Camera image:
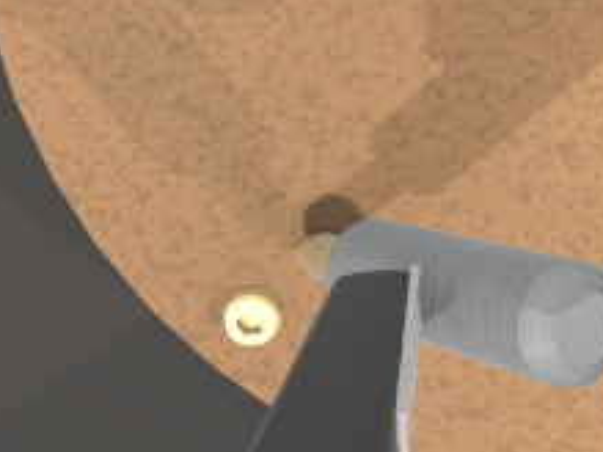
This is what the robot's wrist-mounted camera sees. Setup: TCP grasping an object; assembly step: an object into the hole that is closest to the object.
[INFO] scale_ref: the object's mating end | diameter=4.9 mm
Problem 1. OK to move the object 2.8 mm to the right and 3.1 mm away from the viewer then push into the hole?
No. That move goes the wrong way. Tilt the object's back end 23° to the left and 26° away from the viewer, pivoting on its tip. Move the object 2.8 mm to the right and 3.1 mm toward the viewer. Then slide it straight in.
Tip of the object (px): (297, 249)
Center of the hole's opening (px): (329, 227)
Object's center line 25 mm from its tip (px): (395, 276)
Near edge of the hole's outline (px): (335, 202)
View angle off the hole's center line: 26°
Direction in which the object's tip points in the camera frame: [-0.48, 0.11, 0.87]
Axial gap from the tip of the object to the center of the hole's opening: 0.4 mm
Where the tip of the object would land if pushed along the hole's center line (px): (297, 248)
